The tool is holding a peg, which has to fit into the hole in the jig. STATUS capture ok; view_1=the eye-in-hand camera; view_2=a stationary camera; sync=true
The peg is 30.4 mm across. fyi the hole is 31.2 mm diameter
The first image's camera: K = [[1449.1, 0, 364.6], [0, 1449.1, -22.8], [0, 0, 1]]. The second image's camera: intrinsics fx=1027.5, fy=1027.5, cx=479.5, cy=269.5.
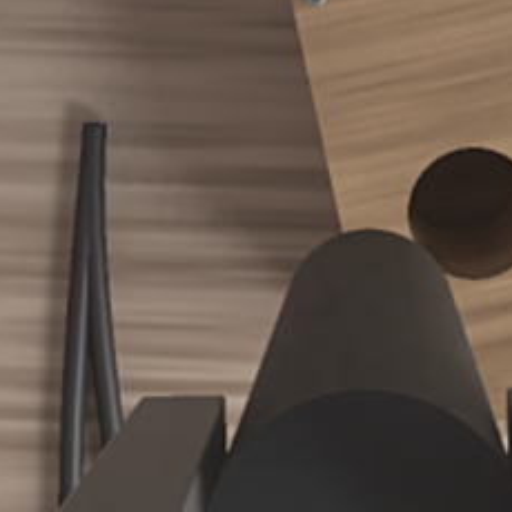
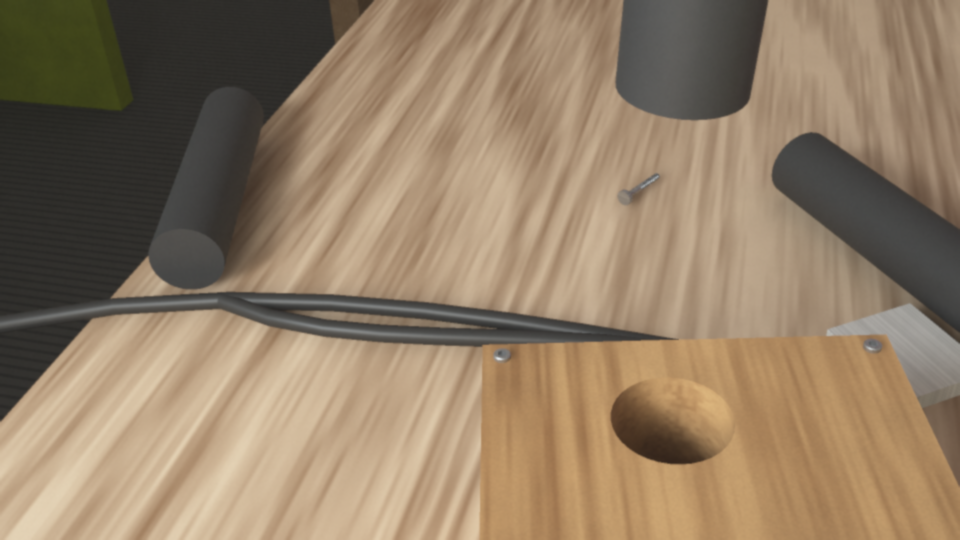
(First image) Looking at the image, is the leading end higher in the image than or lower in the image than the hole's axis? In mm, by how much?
Lower, 4.8 mm
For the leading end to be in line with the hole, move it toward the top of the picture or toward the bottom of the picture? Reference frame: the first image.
Up
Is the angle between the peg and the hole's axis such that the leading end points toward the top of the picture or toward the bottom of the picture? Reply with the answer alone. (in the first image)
Down
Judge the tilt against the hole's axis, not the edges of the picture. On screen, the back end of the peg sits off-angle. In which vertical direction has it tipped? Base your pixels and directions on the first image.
Up
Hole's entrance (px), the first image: (474, 213)
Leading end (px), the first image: (369, 314)
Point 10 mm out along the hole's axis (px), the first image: (477, 220)
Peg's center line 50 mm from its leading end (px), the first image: (368, 375)
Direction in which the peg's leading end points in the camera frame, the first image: [0.01, 0.06, 1.00]
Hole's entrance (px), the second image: (672, 419)
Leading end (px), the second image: (682, 87)
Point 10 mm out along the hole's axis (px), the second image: (674, 390)
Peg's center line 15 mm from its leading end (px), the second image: (691, 25)
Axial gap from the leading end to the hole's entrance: 80.3 mm
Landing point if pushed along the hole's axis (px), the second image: (661, 355)
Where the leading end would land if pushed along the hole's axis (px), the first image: (371, 234)
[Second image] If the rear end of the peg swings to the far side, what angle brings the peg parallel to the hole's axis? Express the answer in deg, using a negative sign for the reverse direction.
0
